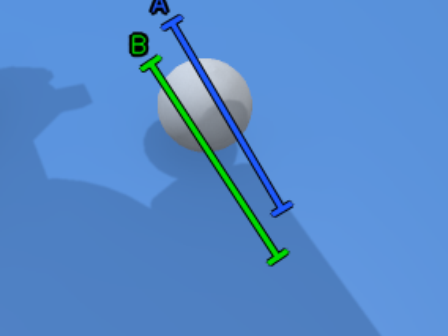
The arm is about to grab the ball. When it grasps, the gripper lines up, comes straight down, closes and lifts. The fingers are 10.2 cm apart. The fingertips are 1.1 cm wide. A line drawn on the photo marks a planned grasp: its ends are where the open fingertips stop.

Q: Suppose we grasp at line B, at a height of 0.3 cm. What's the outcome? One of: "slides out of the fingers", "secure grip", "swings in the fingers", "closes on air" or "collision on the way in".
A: secure grip
